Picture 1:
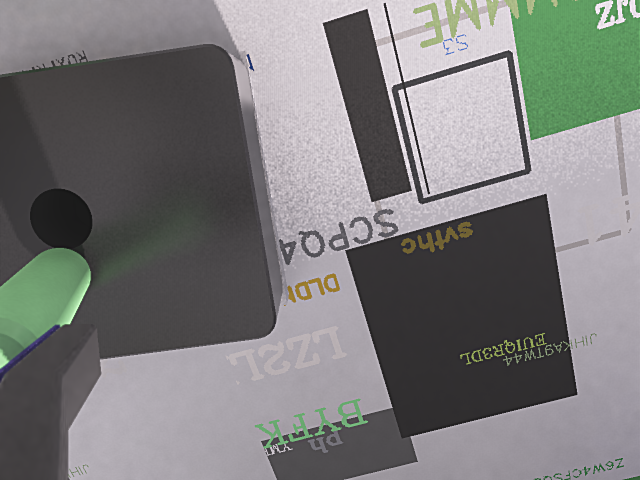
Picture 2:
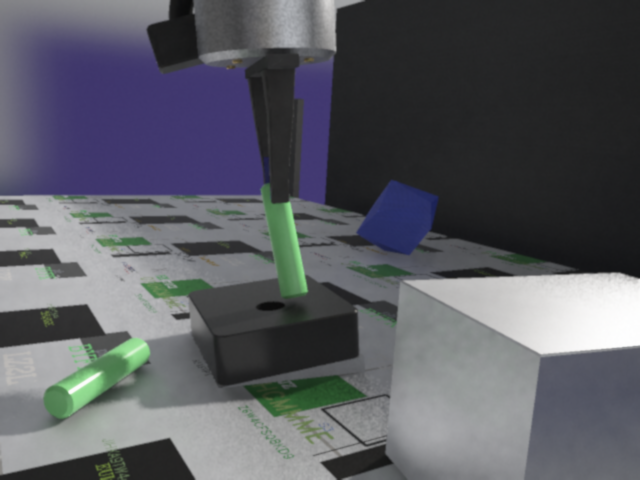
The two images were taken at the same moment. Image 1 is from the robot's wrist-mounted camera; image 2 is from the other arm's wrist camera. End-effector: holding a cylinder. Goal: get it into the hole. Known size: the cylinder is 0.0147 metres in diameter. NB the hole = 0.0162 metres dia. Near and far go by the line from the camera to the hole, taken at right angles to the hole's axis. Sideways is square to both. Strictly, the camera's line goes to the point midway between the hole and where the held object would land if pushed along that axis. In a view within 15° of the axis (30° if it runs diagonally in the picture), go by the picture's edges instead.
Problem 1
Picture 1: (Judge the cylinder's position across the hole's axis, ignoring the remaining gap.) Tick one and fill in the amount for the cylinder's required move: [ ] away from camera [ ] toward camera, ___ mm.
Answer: Toward camera, 6.3 mm
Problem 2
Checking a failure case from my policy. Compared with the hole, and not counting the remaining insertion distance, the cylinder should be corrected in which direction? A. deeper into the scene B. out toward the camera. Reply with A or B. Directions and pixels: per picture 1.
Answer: B
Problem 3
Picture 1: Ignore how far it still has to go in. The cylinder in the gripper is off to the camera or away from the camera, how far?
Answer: Away from the camera, 6.3 mm.
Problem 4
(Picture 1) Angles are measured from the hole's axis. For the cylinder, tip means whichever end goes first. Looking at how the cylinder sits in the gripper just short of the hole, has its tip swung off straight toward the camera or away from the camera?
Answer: Its tip has swung 18° away from the camera.
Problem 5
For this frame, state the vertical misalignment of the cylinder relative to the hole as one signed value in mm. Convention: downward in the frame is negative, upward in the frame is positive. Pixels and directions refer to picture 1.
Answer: -12.5 mm
